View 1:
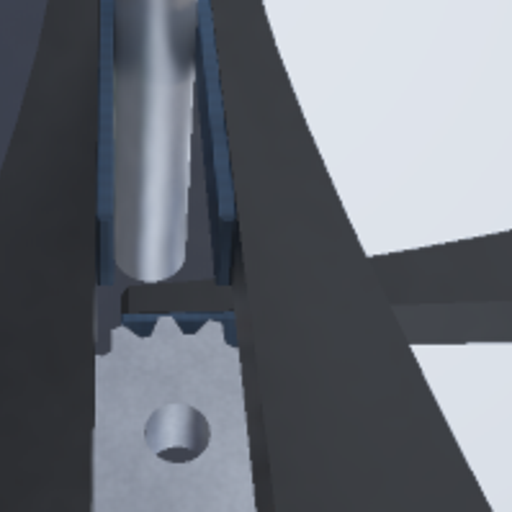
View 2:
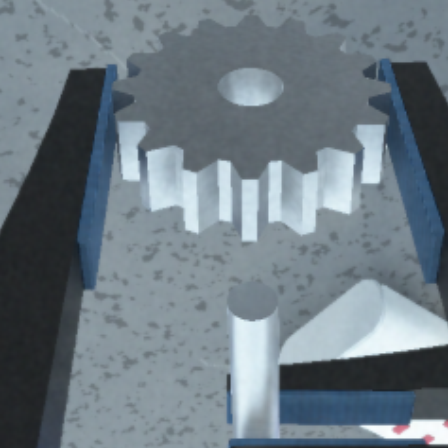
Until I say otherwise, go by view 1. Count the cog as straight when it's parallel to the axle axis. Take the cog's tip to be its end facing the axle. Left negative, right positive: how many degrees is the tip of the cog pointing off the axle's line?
-2°
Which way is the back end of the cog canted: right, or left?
It's canted right.
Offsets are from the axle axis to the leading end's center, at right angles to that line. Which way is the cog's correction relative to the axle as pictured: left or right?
Left
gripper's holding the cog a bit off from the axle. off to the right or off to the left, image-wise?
to the right
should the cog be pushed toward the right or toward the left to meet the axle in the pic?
toward the left
